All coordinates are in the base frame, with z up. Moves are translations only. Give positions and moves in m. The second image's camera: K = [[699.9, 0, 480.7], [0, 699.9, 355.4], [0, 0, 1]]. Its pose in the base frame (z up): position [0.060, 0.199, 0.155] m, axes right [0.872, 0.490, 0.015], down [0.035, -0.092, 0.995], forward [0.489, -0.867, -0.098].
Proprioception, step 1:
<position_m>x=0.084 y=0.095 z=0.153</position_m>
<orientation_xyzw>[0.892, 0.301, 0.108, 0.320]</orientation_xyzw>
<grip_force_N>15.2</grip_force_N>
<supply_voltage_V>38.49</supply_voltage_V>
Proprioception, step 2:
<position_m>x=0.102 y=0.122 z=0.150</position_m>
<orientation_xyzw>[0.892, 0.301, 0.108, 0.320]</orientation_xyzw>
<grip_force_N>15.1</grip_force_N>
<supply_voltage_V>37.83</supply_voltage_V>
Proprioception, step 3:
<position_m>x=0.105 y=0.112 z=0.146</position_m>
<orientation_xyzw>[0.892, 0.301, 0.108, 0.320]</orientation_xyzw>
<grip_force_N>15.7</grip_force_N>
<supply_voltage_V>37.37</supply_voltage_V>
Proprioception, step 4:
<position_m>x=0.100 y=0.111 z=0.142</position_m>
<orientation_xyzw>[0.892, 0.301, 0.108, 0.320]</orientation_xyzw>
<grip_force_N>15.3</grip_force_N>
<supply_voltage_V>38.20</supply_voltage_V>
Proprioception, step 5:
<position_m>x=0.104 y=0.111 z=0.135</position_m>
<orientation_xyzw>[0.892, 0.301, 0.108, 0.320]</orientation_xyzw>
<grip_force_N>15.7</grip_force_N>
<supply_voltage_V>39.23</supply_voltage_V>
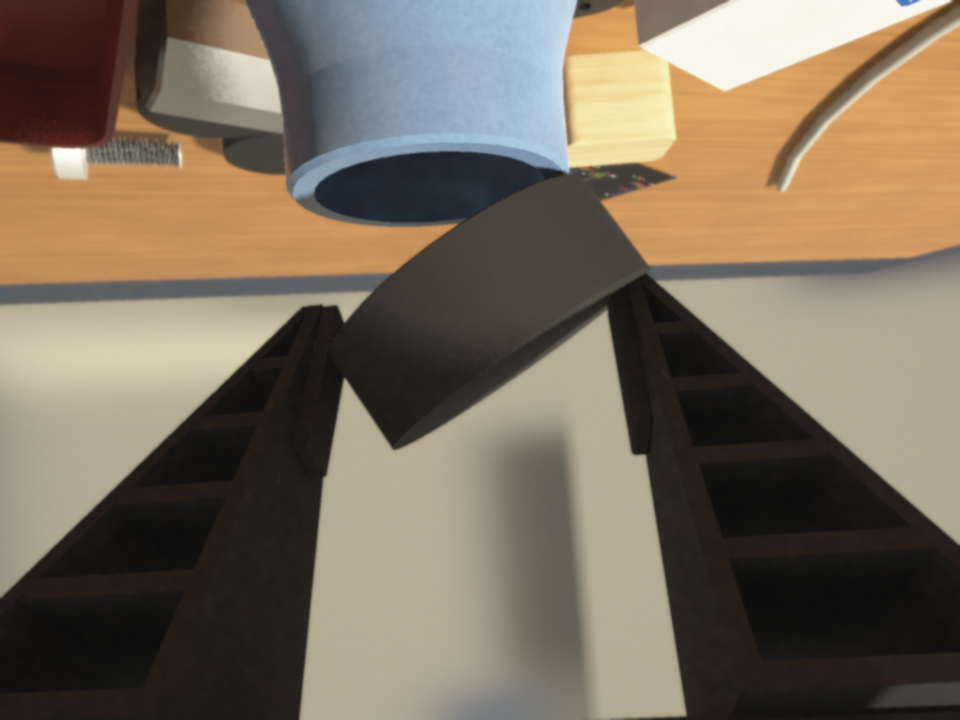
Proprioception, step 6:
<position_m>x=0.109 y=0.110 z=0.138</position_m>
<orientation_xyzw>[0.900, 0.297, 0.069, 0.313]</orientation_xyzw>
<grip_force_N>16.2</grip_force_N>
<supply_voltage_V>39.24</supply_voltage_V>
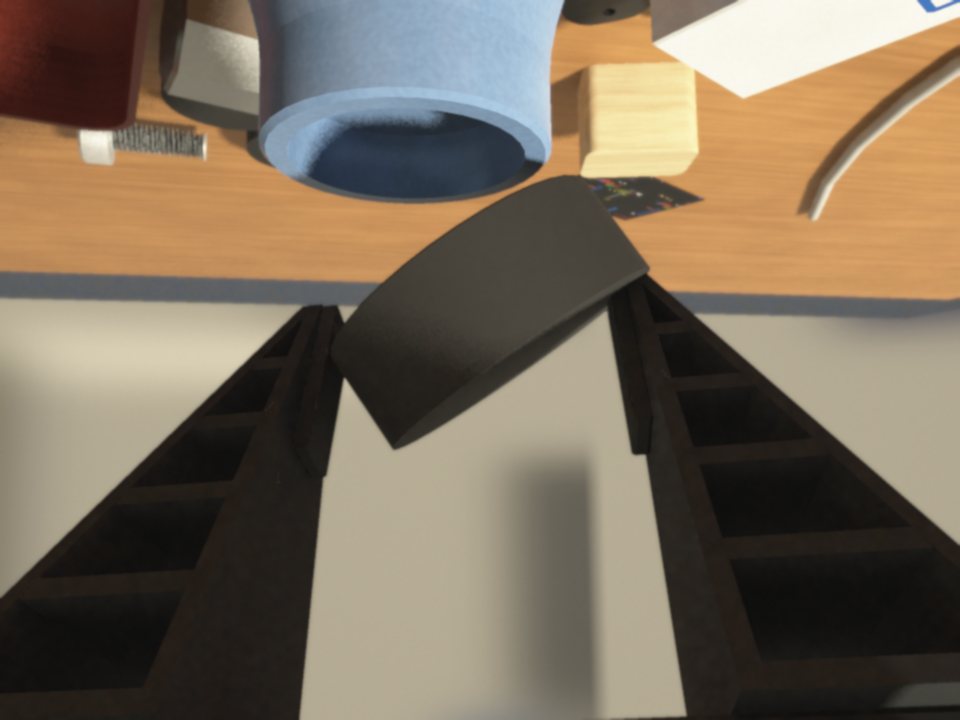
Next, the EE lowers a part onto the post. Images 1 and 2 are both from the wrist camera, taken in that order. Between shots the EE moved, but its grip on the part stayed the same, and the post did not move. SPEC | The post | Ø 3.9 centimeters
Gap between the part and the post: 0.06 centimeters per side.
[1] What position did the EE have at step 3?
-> x=0.105 y=0.112 z=0.146
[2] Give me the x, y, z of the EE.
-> x=0.109 y=0.110 z=0.138
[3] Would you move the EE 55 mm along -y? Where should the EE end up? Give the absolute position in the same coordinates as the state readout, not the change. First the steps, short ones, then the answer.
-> Now at x=0.109 y=0.110 z=0.138
Move by x=0.000 y=-0.055 z=0.000
x: 0.109 + 0.000 = 0.109
y: 0.110 - 0.055 = 0.055
z: 0.138 + 0.000 = 0.138
=> x=0.109 y=0.055 z=0.138
